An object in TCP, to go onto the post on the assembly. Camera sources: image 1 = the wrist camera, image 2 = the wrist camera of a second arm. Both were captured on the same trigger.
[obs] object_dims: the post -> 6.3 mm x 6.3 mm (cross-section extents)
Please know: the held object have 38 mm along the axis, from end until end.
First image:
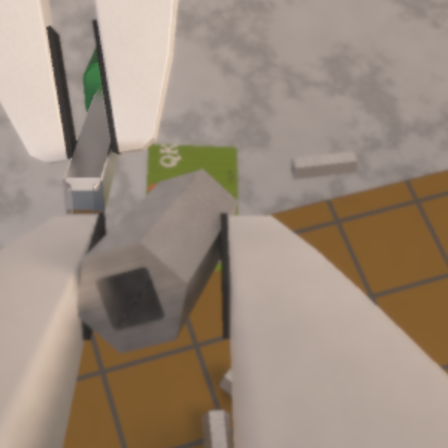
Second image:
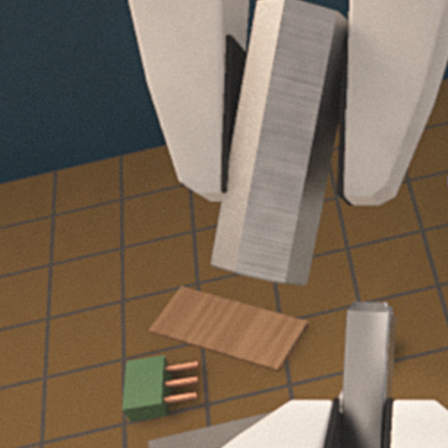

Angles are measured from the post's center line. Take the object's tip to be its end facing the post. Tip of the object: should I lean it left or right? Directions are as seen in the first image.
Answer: Left.
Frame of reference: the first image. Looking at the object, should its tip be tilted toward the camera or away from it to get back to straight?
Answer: toward
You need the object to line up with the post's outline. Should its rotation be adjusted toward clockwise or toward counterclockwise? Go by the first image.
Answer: It should be adjusted toward clockwise.
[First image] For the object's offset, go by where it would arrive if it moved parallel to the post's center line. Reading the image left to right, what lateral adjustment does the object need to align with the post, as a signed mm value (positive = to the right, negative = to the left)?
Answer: -17.4 mm
